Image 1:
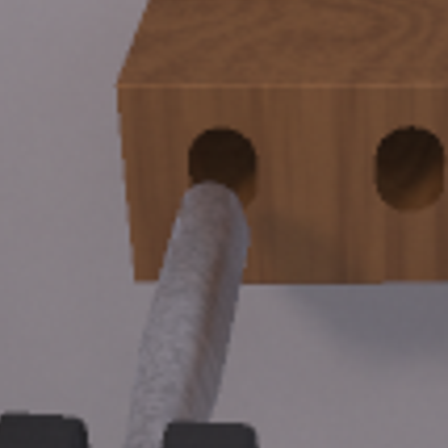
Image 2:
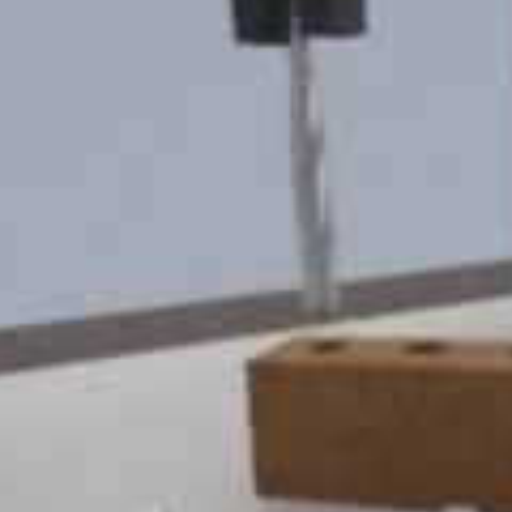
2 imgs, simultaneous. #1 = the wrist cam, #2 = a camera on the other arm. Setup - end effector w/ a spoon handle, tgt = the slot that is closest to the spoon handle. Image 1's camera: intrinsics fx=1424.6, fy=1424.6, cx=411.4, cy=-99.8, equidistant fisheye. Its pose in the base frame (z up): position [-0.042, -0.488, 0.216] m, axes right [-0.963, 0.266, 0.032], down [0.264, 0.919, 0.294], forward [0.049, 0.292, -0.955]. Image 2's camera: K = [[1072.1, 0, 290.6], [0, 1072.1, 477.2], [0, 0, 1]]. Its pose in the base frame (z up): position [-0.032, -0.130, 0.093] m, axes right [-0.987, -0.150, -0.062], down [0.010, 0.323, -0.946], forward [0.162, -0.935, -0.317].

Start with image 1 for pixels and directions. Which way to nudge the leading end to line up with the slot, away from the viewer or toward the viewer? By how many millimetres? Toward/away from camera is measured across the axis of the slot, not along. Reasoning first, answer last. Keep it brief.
Image 1: leading end at (219, 207), slot at (223, 171)
Image 2: leading end at (322, 318), slot at (327, 345)
Let g be the gap along the axis, d the offset away from image 1's camera, and s the offset to the right in image 1
s ≈ 0.4 mm
In image 1 it looks 5.1 mm out along the axis: 0.48 g + 0.88 d = 5.1
In image 2 it looks 7.0 mm out along the axis: 0.98 g - 0.16 d - 0.12 s = 7.0
Solving: g = 7.5 mm, d = 1.7 mm
Answer: Toward, 1.7 mm
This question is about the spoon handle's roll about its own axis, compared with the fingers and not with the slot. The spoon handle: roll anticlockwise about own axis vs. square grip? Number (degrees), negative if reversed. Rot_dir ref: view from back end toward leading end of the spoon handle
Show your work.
Across its leading end, its midline runs from (201, 210) to (236, 204)
Square in the fingers, that would run from (201, 207) to (237, 208)
So it's rolled about 12° anticlockwise
Answer: +12
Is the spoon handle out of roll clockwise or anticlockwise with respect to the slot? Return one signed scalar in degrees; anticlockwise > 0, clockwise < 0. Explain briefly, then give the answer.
Across its leading end, its midline runs from (201, 210) to (236, 204)
Matched to the slot, that would run from (201, 207) to (237, 208)
So it's rolled about 12° anticlockwise
Answer: +12
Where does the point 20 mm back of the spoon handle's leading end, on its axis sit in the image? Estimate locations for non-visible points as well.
(200, 284)
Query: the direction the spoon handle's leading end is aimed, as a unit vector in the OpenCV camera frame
[0.00, -0.29, 0.96]
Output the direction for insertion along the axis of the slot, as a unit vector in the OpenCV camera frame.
[-0.03, -0.29, 0.96]
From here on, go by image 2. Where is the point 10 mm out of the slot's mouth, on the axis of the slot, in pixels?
(325, 307)
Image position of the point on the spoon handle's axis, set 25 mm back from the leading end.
(314, 218)
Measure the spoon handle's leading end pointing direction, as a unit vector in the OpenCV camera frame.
[0.09, 0.95, 0.30]
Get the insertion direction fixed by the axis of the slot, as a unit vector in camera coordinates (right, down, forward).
[0.06, 0.95, 0.32]
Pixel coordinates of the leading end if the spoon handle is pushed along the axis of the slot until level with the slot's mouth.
(324, 347)
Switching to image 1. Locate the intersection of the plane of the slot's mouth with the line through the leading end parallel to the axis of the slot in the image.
(223, 182)
